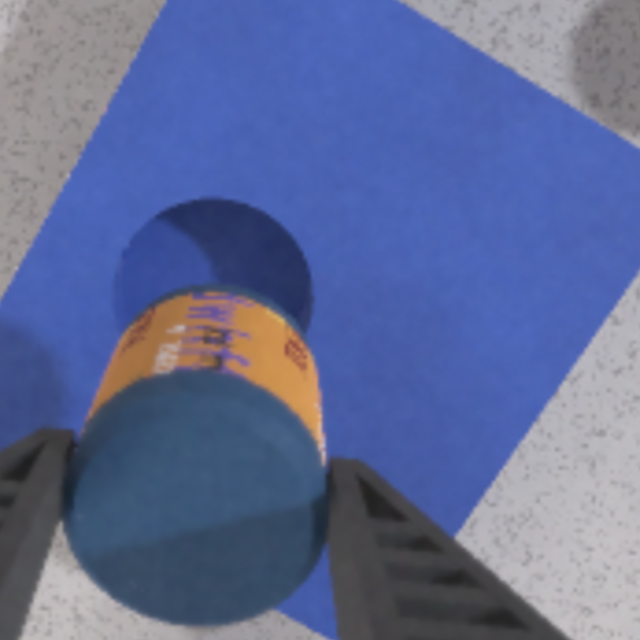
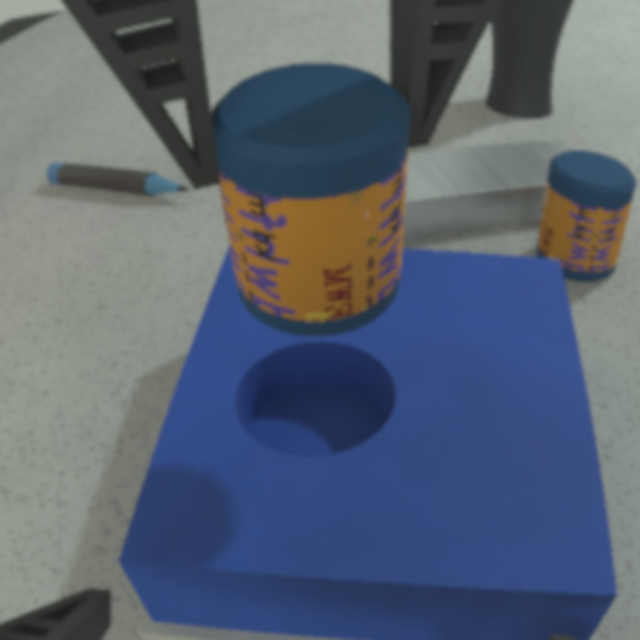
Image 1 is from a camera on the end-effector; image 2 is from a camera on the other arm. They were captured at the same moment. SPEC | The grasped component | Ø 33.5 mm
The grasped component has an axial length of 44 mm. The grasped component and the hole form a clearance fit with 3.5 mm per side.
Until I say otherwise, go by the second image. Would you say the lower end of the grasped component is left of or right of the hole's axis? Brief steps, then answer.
Leading end at (318, 283), hole at (314, 394)
Gap along the axis ≈ 37.1 mm
Pushed straight in, it lands at (327, 406)
Its miss has a component of 12.1 px right
Scale that way ≈ 4.04 px/mm
Offset = 12.1 / 4.04 = 3.0 mm
Answer: Right

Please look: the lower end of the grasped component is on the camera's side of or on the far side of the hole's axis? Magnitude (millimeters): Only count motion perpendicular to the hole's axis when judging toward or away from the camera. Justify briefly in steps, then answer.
Leading end at (318, 283), hole at (314, 394)
Gap along the axis ≈ 37.1 mm
Pushed straight in, it lands at (327, 406)
Its miss has a component of 12.7 px towards the camera
Scale that way ≈ 2.87 px/mm
Offset = 12.7 / 2.87 = 4.4 mm
Answer: 4.4 mm to the camera's side

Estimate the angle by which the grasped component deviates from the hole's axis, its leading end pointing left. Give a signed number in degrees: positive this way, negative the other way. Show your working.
Leading end at (318, 283)
30 mm back along its center line: (312, 166)
If it were straight, that would be at (309, 155)
The difference has a component of 1.6 px right
At about 5.58 px/mm, that's 1.6 / 5.58 = 0.3 mm
Its tail end leans asin(0.3 / 30) = 1° that way, so its leading end points left
Answer: +1

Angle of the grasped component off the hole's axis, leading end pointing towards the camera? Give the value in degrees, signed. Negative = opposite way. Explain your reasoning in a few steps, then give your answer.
Leading end at (318, 283)
30 mm back along its center line: (312, 166)
If it were straight, that would be at (309, 155)
The difference has a component of 10.1 px towards the camera
At about 2.35 px/mm, that's 10.1 / 2.35 = 4.3 mm
Its tail end leans asin(4.3 / 30) = 8° that way, so its leading end points away from the camera
Answer: -8
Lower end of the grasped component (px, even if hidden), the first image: (214, 375)
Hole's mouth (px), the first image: (212, 298)
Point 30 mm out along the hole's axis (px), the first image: (208, 334)
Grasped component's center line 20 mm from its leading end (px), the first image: (206, 432)
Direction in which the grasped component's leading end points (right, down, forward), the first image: [0.07, -0.33, 0.94]
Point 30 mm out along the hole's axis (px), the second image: (306, 298)
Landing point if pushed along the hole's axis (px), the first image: (218, 323)

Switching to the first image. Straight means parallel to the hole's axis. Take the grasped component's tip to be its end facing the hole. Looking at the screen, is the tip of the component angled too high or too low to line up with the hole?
Too high

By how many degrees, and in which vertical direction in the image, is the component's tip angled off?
8° up
